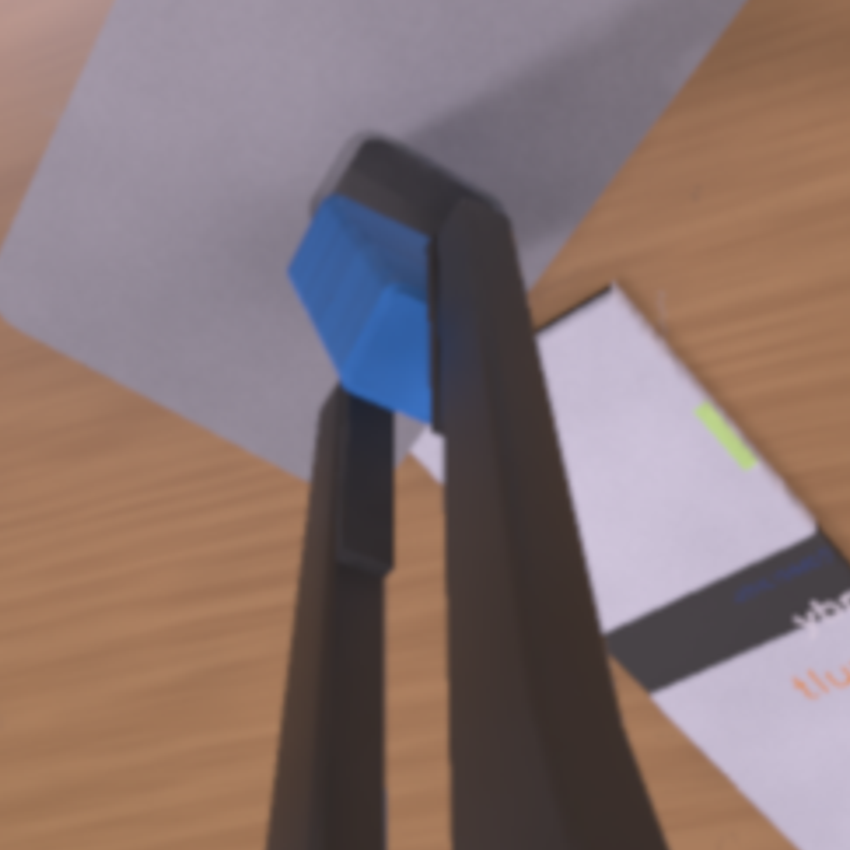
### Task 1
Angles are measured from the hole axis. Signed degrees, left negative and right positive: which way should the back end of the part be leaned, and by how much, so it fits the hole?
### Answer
-16°
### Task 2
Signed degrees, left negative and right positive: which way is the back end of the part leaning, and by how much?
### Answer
+16°
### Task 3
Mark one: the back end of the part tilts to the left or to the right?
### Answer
right
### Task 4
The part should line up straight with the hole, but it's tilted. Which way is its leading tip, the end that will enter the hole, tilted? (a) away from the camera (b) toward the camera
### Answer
a
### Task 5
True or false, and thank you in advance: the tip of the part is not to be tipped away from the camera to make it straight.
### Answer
True
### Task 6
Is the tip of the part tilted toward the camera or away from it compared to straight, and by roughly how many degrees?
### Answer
Away from the camera, 21°
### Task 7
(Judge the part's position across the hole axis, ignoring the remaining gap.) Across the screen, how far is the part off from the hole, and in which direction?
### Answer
3 mm to the left
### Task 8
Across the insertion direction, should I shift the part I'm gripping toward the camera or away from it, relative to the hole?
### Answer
I should shift it toward the camera.
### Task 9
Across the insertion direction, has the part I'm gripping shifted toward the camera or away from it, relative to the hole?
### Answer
It has shifted away from the camera.
